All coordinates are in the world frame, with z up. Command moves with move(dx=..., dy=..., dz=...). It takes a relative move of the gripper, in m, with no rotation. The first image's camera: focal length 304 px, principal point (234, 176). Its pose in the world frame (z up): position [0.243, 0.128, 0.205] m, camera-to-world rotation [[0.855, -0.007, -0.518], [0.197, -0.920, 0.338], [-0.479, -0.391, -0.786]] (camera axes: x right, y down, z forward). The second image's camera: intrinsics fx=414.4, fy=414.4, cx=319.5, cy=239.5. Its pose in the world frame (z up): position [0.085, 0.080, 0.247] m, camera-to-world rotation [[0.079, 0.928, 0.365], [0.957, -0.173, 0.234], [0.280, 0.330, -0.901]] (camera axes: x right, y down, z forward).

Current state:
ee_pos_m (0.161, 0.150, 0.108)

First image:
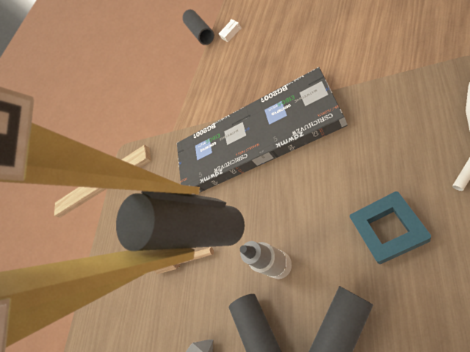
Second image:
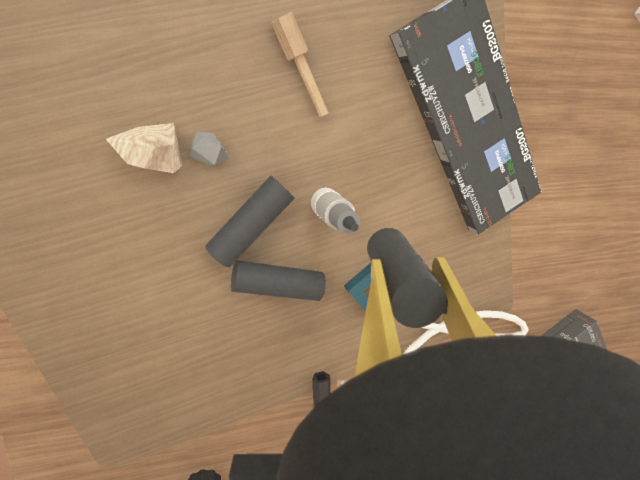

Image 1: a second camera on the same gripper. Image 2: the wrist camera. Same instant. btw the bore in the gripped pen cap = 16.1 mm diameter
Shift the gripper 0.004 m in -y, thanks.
move(dx=0.000, dy=-0.004, dz=0.000)
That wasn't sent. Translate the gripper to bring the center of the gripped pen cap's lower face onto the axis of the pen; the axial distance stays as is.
move(dx=-0.003, dy=-0.007, dz=0.000)
